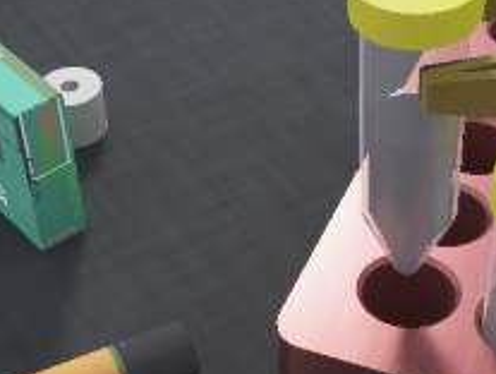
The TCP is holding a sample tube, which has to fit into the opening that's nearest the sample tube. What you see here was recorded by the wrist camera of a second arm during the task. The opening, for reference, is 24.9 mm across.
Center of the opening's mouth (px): (408, 289)
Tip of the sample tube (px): (406, 266)
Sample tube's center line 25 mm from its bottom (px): (409, 195)
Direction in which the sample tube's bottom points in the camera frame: [0.06, 0.67, 0.74]

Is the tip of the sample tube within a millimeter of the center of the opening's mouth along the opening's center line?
No
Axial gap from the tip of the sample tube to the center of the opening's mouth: 8.9 mm
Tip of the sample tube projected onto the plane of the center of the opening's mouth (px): (404, 290)

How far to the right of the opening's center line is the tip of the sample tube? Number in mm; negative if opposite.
-1.1

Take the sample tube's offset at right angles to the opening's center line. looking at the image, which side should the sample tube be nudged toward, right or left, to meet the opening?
right

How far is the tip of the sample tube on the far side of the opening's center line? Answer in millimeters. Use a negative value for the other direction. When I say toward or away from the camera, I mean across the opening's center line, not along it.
-0.4

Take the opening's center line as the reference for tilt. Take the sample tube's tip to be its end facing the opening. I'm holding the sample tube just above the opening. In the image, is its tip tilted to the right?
Yes

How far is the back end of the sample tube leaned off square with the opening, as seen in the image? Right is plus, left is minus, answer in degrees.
-2°

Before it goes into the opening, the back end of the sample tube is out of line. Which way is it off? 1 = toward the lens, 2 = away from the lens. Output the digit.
1

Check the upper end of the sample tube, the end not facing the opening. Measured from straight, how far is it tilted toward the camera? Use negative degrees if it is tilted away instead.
2°
